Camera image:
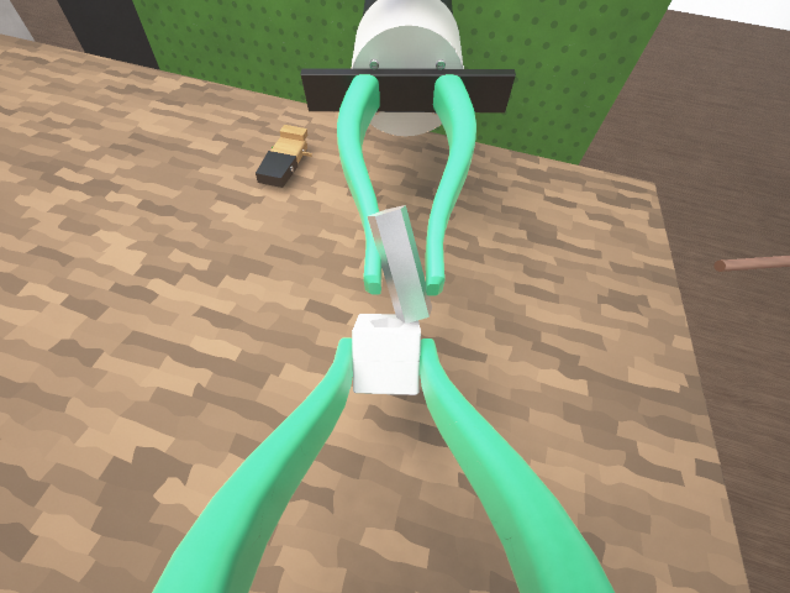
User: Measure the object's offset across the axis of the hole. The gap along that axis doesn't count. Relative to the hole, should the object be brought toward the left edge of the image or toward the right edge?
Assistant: It should be brought toward the left edge.
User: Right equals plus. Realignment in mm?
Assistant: -10.8 mm
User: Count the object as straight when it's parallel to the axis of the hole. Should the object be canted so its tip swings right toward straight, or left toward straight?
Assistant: Left
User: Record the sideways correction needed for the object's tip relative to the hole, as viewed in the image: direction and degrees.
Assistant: Left, 16°
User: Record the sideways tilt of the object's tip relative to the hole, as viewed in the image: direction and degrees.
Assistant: Right, 16°
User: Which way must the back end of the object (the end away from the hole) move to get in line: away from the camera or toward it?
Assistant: Away from the camera
